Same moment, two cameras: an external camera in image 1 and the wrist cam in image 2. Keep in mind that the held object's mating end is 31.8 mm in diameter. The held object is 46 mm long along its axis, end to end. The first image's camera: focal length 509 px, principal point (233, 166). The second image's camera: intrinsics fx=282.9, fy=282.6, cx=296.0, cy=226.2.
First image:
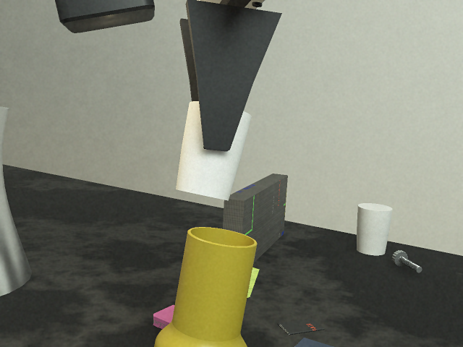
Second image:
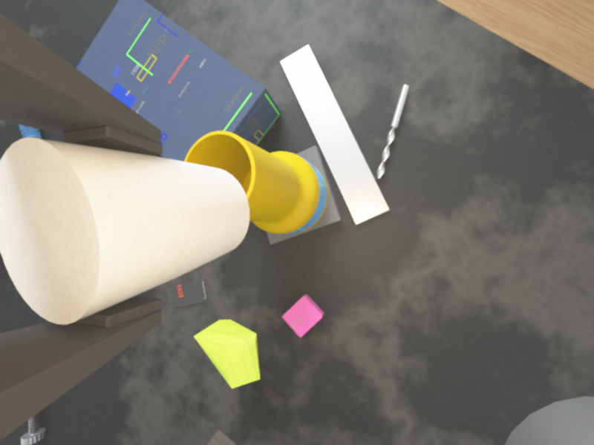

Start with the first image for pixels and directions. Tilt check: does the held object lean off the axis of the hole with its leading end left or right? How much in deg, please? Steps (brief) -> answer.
Leading end at (202, 195)
20 mm back along its center line: (210, 157)
If it were straight, that would be at (208, 157)
The difference has a component of 1.3 px right
At about 1.91 px/mm, that's 1.3 / 1.91 = 0.7 mm
Its back end leans asin(0.7 / 20) = 2° that way, so its leading end points left
=> 2 degrees left
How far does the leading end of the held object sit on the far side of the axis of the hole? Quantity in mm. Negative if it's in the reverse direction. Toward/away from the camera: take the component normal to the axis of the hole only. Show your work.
The first image: leading end at (202, 195), hole at (222, 236)
The second image: leading end at (213, 211), hole at (215, 175)
Let g be the gap along the axis, d the offset away from the first image's camera, and s the offset to the right in the first image
s ≈ -14.0 mm
In the first image it looks 19.3 mm out along the axis: 0.97 g + 0.23 d + 0.01 s = 19.3
In the second image it looks 11.6 mm across the axis (down is positive): 0.99 d + 0.13 s = 11.6
Solving: g = 16.8 mm, d = 13.6 mm
=> 13.6
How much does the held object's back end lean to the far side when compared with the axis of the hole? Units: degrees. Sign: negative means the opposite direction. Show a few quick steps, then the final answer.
If it were straight, the held object would be seen about 81° from end-on
It's seen about 90° from end-on
Its back end leans 90 - 81 = 9° to the far side, so its leading end points to the near side
=> 9
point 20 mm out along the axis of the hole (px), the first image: (229, 197)
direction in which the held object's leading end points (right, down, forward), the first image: [-0.21, 0.98, -0.06]
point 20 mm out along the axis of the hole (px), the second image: (177, 164)
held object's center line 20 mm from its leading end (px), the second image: (161, 218)
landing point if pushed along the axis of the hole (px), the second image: (241, 214)
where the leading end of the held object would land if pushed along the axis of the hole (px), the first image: (196, 225)
